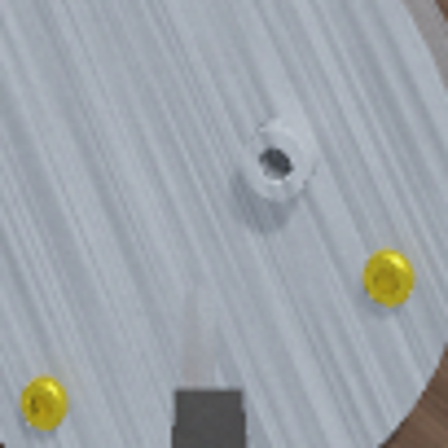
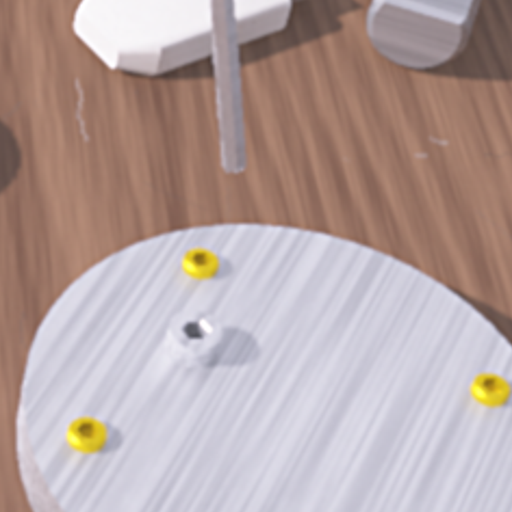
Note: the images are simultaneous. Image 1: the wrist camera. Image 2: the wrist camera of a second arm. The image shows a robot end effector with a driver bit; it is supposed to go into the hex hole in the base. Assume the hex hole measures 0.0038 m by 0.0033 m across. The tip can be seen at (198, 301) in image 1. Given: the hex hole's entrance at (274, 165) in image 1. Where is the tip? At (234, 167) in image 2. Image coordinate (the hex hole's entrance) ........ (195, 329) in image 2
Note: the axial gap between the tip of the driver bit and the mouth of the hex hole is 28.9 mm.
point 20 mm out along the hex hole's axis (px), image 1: (212, 246)
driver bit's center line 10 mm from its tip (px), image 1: (199, 352)
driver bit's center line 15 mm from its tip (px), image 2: (226, 60)
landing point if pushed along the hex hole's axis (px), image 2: (193, 318)
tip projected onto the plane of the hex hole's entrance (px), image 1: (290, 177)
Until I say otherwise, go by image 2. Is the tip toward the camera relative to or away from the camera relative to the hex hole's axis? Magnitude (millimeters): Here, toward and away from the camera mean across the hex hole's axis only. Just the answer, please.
away, 1.9 mm
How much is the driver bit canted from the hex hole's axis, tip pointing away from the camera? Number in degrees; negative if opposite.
-11
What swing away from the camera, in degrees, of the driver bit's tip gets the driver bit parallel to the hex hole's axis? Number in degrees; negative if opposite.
11
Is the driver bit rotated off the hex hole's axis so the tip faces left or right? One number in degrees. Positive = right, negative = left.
17
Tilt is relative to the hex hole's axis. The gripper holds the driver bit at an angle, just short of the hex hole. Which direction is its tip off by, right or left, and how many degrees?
Right, 17 degrees
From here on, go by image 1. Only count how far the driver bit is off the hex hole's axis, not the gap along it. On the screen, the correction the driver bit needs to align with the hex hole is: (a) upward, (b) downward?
(a) upward
